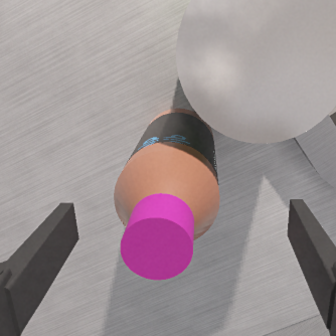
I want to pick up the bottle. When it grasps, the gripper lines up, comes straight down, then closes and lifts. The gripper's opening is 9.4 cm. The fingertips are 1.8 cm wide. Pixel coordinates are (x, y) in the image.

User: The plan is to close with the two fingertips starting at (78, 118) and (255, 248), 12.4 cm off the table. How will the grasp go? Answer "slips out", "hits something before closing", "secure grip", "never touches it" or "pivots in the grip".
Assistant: slips out
